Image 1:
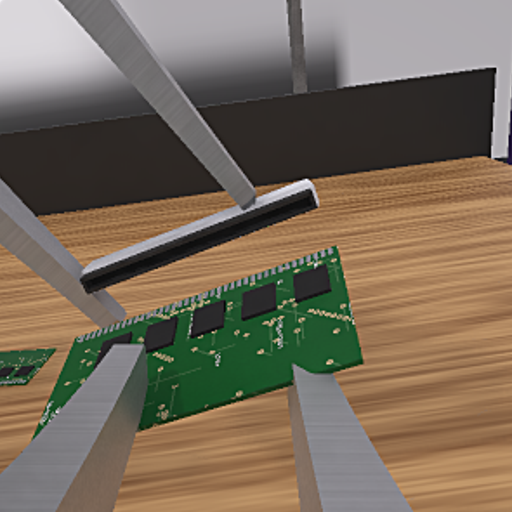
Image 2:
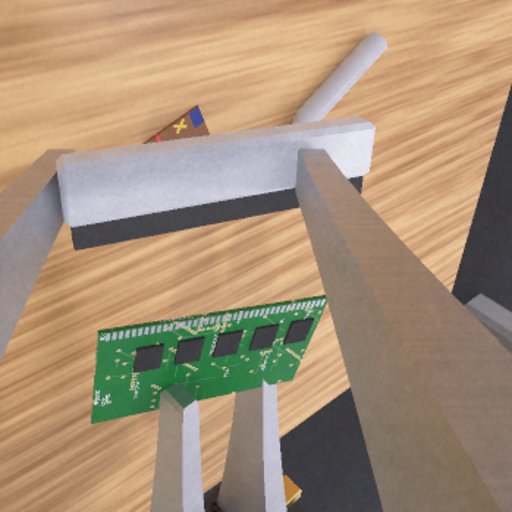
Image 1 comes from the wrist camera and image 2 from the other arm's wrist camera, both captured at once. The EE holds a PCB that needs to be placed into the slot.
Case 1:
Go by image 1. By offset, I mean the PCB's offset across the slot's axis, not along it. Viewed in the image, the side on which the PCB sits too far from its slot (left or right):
Right
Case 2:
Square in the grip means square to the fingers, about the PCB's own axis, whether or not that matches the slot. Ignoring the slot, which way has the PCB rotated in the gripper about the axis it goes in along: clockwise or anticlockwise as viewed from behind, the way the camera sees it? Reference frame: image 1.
anticlockwise
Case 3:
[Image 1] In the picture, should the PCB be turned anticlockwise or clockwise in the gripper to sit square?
clockwise
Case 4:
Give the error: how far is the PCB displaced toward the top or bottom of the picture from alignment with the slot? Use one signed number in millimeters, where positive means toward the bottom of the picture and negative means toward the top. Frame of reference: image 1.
+6.6 mm
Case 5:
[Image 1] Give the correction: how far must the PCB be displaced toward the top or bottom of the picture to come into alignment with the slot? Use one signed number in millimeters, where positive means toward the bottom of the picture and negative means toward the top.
-6.6 mm
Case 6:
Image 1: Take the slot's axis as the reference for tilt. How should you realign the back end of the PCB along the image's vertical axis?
Tilt it up
